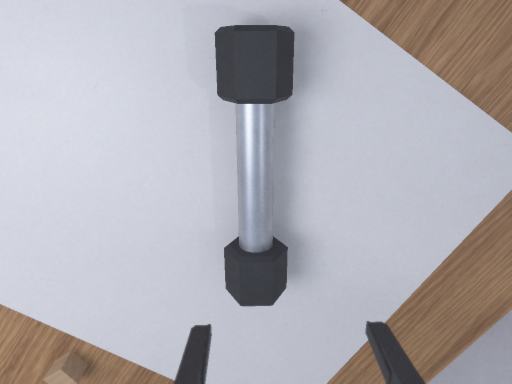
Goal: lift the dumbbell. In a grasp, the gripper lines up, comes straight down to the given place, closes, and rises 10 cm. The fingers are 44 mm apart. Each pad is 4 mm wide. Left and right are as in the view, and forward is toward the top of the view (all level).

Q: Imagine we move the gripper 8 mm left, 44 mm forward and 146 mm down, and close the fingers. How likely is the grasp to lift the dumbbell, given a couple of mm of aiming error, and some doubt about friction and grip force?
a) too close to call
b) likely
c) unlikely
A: a

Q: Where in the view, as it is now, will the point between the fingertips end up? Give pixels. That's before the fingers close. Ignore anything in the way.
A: (253, 102)
